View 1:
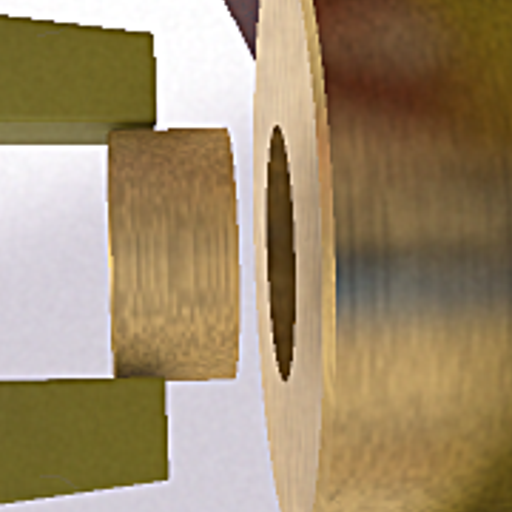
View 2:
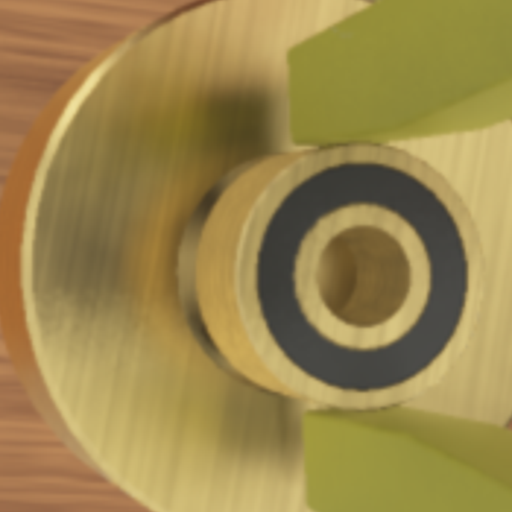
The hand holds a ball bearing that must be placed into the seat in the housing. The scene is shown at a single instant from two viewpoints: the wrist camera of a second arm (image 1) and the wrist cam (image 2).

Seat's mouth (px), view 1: [279, 252]
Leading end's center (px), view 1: [229, 252]
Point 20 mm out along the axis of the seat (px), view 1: [86, 257]
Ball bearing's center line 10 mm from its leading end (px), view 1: [132, 255]
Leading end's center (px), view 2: [313, 273]
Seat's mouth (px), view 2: [294, 273]
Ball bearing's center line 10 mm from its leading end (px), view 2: [354, 275]
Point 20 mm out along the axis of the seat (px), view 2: [375, 277]
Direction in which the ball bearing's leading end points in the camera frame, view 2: [-0.22, 0.03, 0.97]
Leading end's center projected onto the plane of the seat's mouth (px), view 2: [294, 272]
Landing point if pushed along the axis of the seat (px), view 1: [279, 251]
